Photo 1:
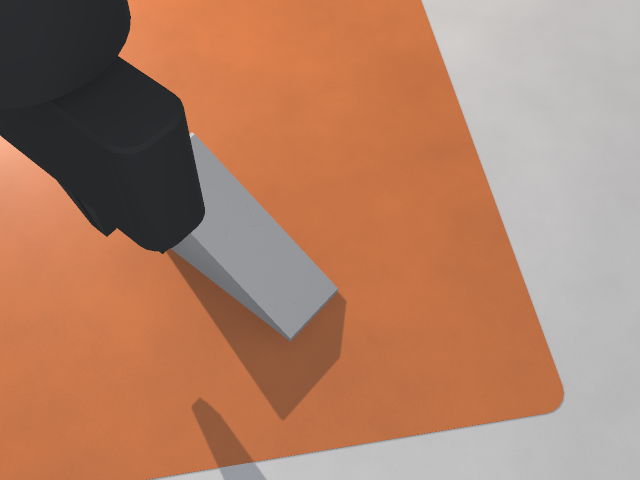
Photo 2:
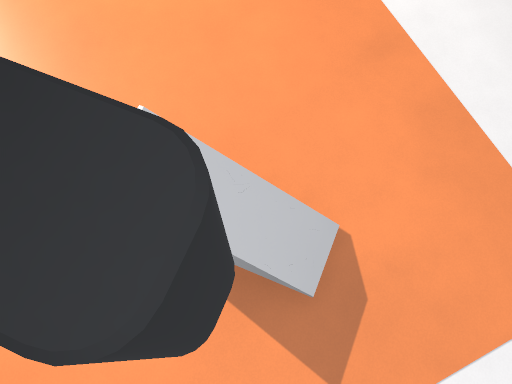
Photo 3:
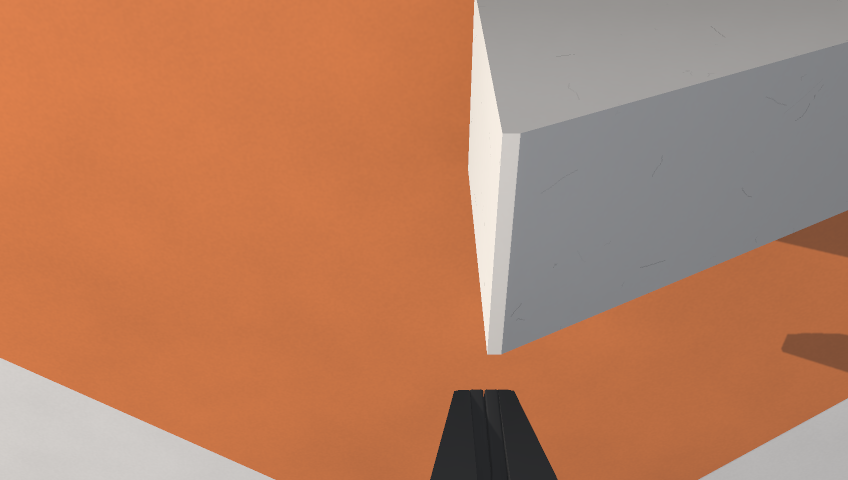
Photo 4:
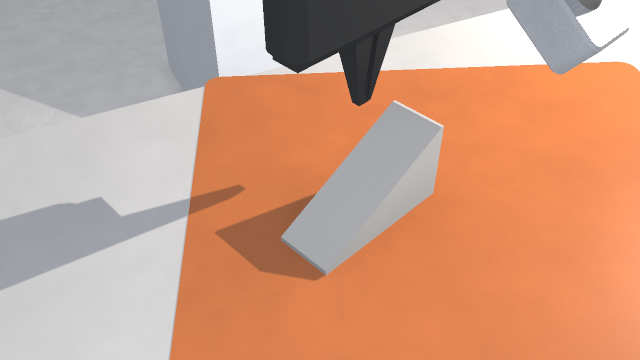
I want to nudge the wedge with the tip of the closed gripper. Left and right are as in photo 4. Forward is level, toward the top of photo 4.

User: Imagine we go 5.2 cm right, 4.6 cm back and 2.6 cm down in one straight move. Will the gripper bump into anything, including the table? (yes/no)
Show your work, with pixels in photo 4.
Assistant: Path of the gripper's tip: (361, 101) to (453, 184)
Height above the table: 3.7 cm to 1.1 cm
After 2.1 cm, a finger hits the wedge at (392, 102).
Answer: yes
